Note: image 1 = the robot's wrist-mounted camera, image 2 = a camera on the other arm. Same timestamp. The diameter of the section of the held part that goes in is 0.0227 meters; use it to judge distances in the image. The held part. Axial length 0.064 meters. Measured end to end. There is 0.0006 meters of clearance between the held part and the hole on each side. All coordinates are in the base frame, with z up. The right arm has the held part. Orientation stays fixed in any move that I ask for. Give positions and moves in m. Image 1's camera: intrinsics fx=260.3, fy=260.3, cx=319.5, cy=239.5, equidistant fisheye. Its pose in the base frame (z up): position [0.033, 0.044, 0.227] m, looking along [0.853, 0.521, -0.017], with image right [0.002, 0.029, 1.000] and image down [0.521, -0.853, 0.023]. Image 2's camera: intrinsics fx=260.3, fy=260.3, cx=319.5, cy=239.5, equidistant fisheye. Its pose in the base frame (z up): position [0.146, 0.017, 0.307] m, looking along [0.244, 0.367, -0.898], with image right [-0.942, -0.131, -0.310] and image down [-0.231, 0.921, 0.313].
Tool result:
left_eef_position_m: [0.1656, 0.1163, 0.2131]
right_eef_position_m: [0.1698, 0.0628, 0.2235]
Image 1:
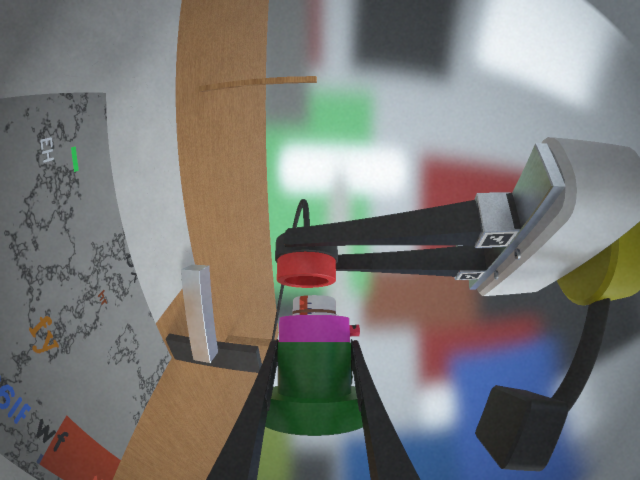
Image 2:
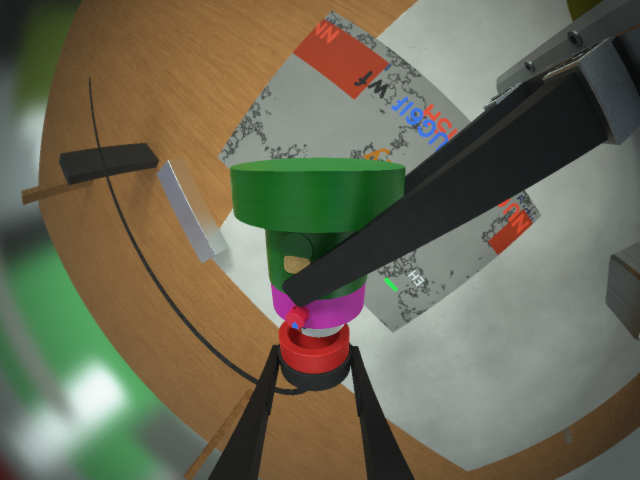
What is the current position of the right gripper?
[0.1698, 0.0628, 0.2235]
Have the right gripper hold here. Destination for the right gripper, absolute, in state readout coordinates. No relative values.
[0.1698, 0.0628, 0.2235]
